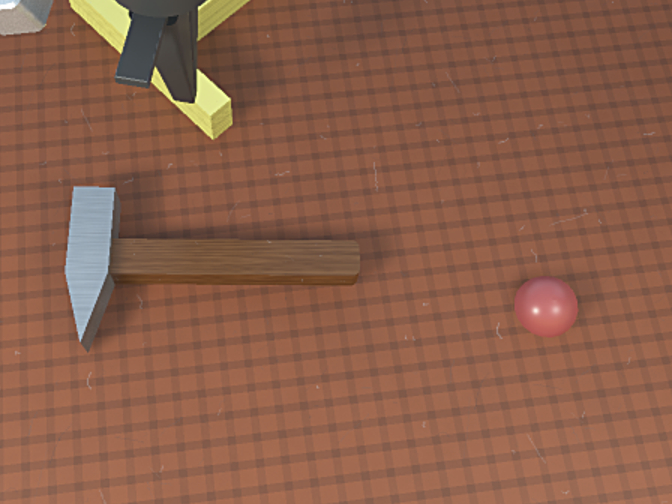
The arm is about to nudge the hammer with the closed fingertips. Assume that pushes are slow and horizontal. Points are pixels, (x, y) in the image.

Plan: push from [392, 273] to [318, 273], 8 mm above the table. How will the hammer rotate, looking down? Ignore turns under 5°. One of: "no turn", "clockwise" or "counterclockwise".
no turn
